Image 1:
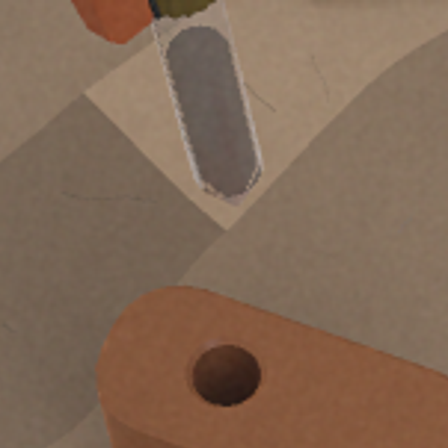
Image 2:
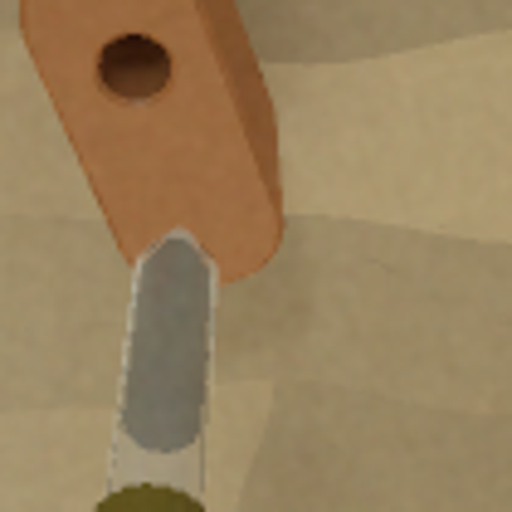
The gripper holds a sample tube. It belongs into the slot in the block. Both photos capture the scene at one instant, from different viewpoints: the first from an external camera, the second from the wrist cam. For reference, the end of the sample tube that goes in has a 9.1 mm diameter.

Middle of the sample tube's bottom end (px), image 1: (235, 198)
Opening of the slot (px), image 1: (226, 372)
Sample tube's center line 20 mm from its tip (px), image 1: (214, 116)
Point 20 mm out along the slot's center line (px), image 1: (213, 302)
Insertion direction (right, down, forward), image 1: [0.00, 0.34, 0.94]
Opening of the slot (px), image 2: (134, 70)
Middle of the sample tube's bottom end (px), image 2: (179, 236)
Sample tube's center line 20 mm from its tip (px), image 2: (170, 335)
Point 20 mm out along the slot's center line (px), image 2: (129, 146)
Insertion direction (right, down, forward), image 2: [0.00, -0.59, 0.81]
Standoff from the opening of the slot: 3.96 cm
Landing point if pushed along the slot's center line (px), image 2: (182, 73)
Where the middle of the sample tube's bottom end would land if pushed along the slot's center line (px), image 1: (258, 344)
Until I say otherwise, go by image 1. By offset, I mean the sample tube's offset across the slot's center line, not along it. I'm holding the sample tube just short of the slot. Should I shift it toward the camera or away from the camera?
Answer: I should shift it toward the camera.
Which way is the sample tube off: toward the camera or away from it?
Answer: Away from the camera, 3.6 mm.
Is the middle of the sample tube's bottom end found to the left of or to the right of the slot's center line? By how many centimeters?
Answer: 0.52 cm right
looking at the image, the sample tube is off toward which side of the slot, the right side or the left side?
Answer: the right side
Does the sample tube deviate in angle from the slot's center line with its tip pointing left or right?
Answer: Right
